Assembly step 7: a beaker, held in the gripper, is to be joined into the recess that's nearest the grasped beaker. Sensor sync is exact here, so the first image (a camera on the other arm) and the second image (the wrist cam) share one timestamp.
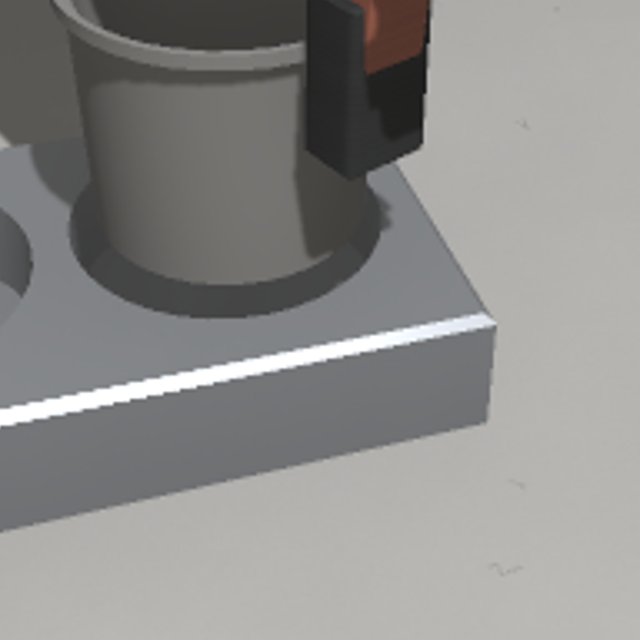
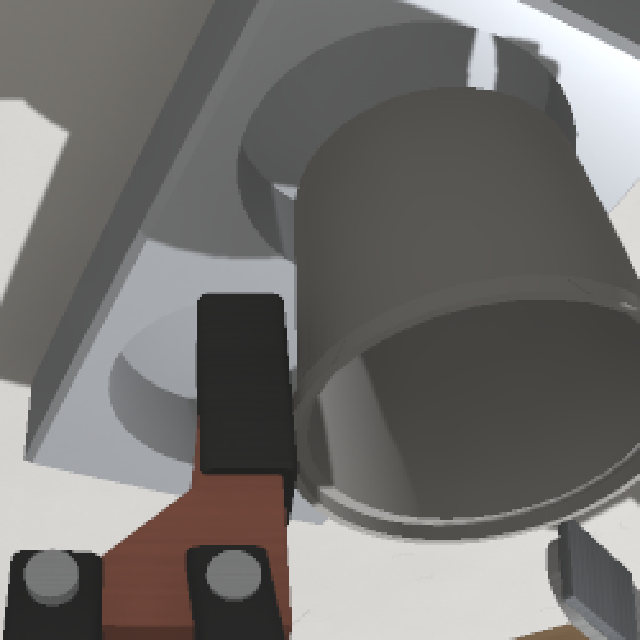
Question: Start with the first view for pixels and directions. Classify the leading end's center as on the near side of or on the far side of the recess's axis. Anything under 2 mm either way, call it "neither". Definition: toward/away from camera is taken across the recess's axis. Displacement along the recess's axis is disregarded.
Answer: Near side
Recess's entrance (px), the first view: (226, 216)
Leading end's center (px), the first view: (230, 199)
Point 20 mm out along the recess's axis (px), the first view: (223, 95)
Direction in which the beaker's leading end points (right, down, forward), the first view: [-0.03, 0.86, 0.50]
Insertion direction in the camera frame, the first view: [-0.02, 0.87, 0.50]
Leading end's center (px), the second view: (439, 205)
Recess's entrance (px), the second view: (409, 168)
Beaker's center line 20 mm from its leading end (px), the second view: (469, 325)
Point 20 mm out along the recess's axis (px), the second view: (436, 282)
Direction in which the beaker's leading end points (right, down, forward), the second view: [0.00, -0.77, 0.64]
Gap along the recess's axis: 5 mm
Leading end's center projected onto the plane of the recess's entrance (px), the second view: (432, 177)
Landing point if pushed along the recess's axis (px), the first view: (231, 231)
